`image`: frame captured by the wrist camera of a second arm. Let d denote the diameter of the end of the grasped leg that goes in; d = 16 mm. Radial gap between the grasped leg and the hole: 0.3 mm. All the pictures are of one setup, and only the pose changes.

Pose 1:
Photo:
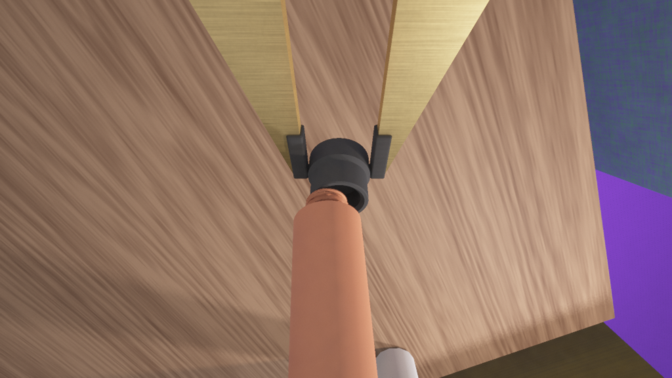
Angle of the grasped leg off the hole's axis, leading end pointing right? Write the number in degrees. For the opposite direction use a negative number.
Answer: -3.2

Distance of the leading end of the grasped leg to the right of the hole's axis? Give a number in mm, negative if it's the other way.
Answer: -4.7

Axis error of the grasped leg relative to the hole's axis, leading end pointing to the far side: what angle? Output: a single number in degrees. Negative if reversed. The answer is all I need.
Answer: +4.5

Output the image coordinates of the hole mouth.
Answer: (339, 201)

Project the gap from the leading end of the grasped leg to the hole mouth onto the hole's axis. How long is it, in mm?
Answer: 0.9 mm

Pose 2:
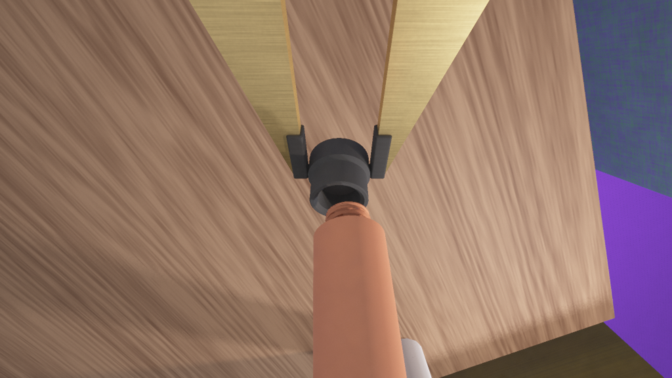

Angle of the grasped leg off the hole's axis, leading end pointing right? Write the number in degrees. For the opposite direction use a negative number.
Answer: -2.1

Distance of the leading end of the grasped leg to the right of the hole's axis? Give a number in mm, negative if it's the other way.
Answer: +3.0

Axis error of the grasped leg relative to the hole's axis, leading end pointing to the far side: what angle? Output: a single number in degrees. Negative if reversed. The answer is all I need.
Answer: +5.3

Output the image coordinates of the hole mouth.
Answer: (339, 201)

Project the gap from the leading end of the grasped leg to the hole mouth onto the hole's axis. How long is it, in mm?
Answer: 8.2 mm

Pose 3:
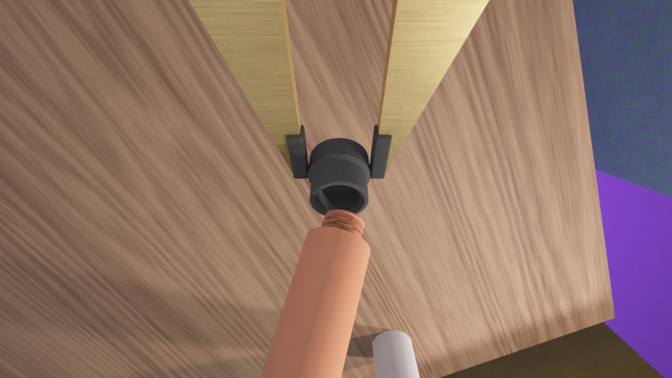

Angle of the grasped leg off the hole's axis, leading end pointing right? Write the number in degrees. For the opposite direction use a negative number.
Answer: +14.3

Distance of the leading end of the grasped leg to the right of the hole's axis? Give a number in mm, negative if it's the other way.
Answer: +2.1

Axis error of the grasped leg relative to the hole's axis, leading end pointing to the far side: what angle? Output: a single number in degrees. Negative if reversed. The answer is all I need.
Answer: -3.7

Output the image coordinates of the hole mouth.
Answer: (339, 201)

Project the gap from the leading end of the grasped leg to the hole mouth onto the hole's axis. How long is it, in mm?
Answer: 5.5 mm

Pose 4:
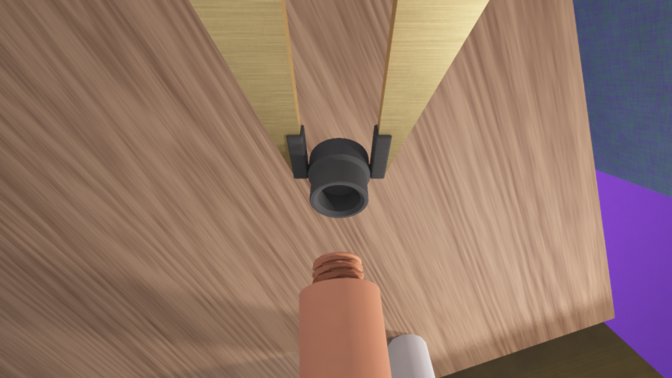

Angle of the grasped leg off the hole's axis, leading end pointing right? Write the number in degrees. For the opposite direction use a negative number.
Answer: -4.0

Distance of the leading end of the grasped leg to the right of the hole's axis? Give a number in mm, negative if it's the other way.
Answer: -0.6

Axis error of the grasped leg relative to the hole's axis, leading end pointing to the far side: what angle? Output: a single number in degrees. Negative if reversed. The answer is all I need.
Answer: -0.2

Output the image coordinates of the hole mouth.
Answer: (339, 201)

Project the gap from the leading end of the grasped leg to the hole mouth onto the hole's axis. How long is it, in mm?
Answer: 25.9 mm

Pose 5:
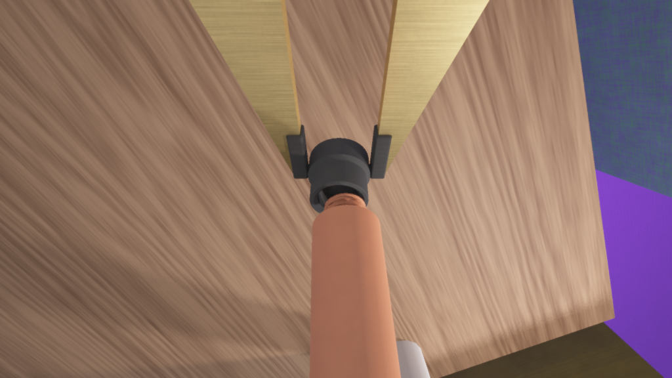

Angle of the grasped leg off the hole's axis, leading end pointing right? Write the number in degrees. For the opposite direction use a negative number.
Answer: -1.7

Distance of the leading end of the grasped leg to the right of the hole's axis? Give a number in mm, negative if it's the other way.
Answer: +2.2

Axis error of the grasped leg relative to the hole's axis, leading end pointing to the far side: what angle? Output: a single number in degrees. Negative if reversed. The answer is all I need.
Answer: +6.5

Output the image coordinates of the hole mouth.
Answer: (339, 201)

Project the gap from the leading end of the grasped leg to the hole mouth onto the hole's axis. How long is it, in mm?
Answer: 2.8 mm

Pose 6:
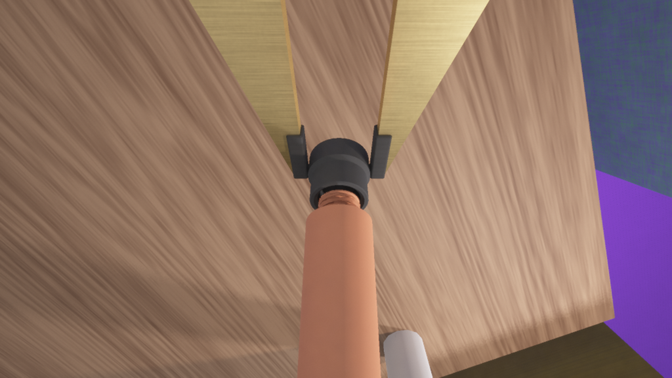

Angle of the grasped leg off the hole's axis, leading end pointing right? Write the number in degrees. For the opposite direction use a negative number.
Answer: 0.0

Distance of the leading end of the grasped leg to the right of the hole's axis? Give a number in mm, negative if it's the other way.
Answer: 0.0

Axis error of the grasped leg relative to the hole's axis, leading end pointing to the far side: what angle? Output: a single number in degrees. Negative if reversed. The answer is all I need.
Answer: 0.0

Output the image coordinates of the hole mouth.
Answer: (339, 201)

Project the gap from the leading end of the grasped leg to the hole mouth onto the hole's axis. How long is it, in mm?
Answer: 0.1 mm

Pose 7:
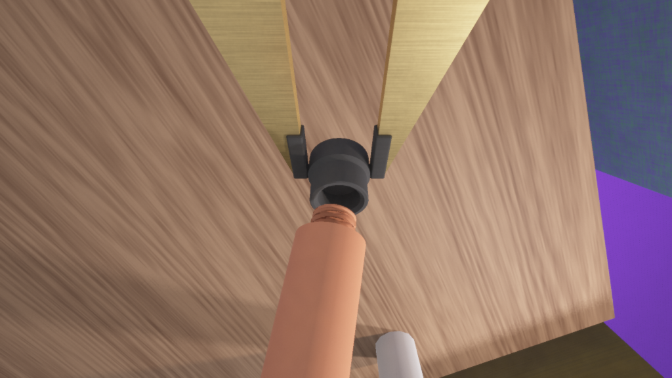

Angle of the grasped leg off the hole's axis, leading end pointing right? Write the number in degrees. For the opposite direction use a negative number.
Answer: +8.1

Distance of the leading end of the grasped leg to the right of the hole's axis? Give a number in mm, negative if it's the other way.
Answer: -1.5

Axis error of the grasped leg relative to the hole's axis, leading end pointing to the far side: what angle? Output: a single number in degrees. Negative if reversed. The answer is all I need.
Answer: -1.3

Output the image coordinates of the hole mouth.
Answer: (339, 201)

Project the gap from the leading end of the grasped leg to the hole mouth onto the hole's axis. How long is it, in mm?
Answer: 8.6 mm

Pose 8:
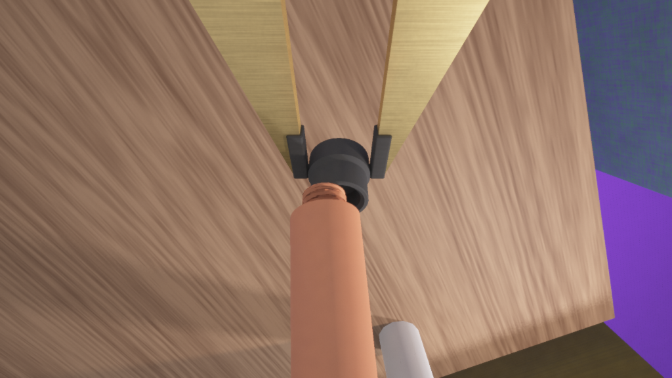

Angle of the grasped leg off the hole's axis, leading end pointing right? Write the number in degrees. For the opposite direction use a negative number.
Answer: -4.6

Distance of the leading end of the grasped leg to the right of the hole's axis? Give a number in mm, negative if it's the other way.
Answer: -5.6

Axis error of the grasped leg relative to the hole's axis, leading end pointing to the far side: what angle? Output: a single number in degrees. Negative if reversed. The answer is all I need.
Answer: -3.5

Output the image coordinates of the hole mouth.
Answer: (339, 201)

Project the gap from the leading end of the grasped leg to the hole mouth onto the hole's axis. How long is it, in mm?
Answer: 1.6 mm
